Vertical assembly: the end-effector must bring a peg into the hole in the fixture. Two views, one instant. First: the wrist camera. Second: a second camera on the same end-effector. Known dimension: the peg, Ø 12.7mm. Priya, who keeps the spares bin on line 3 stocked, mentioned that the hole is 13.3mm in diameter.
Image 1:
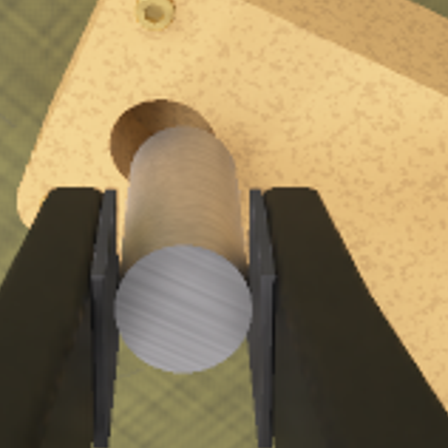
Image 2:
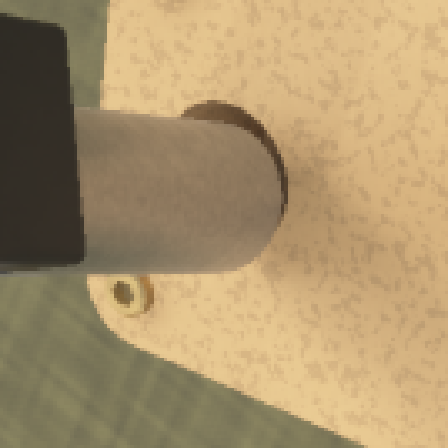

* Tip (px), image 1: (183, 178)
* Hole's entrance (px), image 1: (163, 148)
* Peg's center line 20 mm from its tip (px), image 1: (183, 233)
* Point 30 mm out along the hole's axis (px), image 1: (129, 291)
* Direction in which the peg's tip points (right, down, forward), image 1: [0.00, -0.35, 0.94]
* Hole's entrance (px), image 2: (224, 176)
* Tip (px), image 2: (216, 198)
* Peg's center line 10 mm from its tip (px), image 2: (138, 194)
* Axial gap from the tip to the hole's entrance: 4.9 mm
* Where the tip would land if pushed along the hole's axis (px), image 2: (254, 185)
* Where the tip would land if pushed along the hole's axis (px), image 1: (187, 157)

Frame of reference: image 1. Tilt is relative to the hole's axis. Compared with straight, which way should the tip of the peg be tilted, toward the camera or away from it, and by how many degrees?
Toward the camera, 15.2°

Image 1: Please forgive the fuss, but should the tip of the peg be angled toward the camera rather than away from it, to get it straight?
Yes

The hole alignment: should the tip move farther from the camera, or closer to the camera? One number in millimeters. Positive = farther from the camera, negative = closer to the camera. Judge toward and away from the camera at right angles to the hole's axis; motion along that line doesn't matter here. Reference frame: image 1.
-0.5

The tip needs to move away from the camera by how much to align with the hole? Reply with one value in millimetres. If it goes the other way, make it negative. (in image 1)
-0.5

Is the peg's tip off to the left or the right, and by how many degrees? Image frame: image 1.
The left, 3.2°

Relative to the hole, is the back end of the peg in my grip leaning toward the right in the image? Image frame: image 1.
Yes

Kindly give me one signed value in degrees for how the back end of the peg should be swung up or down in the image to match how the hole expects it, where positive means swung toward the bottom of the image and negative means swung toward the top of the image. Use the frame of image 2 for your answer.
+13.0°

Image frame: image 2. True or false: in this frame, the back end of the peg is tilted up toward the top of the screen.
True
